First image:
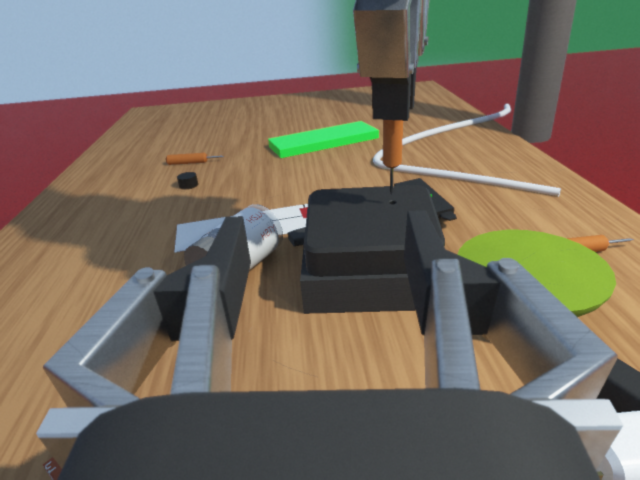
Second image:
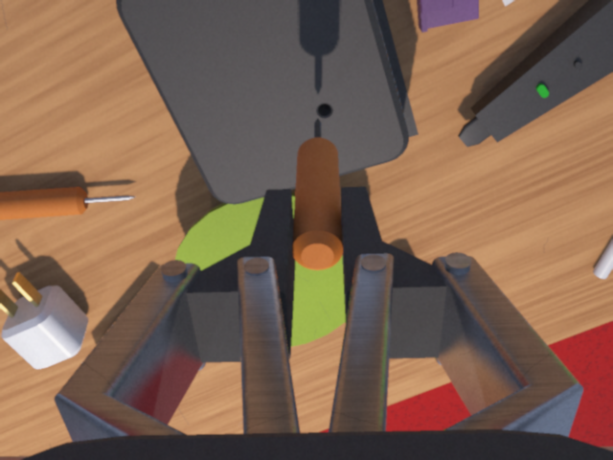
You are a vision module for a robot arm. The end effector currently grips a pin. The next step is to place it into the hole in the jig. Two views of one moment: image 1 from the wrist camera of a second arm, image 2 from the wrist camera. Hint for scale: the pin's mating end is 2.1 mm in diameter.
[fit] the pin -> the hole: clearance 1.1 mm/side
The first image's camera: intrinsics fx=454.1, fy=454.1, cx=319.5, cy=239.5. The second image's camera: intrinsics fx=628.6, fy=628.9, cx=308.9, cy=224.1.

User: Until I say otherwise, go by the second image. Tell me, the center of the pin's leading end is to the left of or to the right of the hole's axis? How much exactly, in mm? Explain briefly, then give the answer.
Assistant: Tip at (317, 118), hole at (324, 110)
Gap along the axis ≈ 6.4 mm
Pushed straight in, it lands at (317, 109)
Its miss has a component of 6.8 px left
Scale that way ≈ 3.29 px/mm
Offset = 6.8 / 3.29 = 2.1 mm
So: 2.1 mm left
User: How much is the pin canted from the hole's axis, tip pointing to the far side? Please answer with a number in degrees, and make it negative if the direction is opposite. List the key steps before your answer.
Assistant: If it were straight, the pin would be seen about 27° from end-on
It's seen about 27° from end-on
Its rear end leans 27 - 27 = 0°
So: 0
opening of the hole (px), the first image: (392, 202)
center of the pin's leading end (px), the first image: (391, 194)
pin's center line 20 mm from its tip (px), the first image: (392, 165)
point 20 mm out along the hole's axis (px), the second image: (325, 142)
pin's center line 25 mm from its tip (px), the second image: (317, 161)
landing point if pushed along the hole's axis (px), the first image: (391, 203)
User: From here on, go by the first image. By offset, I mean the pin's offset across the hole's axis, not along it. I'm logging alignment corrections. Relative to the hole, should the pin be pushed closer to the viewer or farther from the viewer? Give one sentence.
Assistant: It should be pushed farther from the viewer.
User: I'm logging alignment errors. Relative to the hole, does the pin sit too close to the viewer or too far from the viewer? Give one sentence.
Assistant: It sits too close to the viewer.
